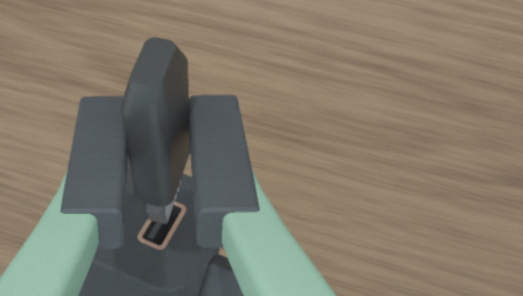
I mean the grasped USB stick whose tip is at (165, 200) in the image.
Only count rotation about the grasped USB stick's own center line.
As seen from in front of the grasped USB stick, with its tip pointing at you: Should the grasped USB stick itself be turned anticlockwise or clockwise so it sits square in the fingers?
clockwise

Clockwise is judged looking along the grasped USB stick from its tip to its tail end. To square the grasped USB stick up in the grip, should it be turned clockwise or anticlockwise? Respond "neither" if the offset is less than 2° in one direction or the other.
clockwise
